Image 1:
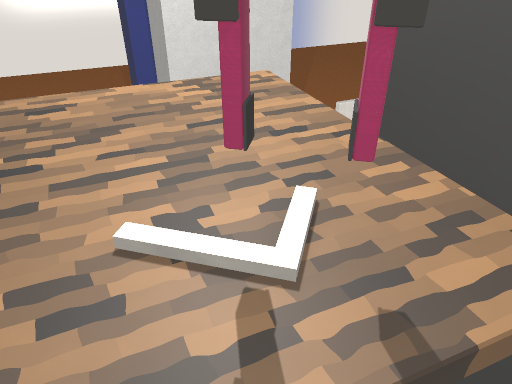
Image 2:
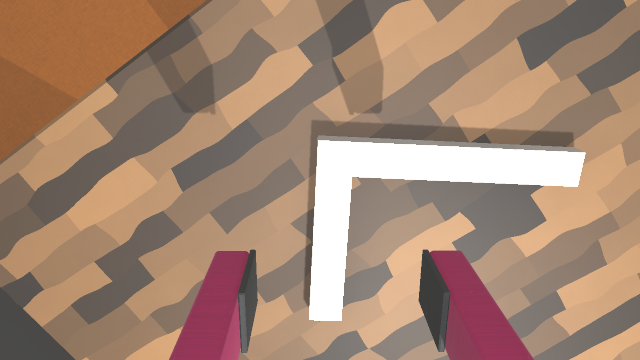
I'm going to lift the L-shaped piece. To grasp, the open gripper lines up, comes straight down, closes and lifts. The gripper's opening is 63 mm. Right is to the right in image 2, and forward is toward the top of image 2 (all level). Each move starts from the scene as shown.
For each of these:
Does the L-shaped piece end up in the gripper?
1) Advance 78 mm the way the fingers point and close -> Yes.
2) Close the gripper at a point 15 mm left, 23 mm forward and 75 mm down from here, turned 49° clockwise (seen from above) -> No.
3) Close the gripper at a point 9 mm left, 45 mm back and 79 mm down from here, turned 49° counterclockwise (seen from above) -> No.
